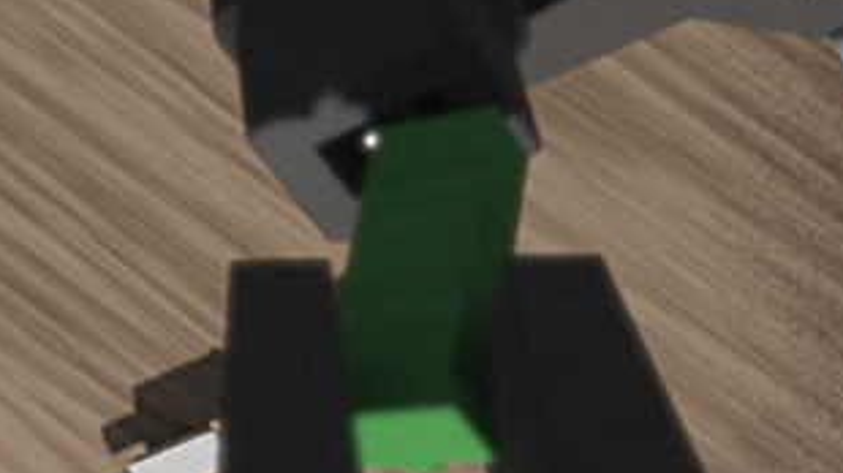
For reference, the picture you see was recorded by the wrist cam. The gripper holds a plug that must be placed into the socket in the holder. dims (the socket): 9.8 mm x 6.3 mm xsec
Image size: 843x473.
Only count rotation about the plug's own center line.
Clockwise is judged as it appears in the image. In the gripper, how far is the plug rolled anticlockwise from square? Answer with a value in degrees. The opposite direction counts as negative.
34
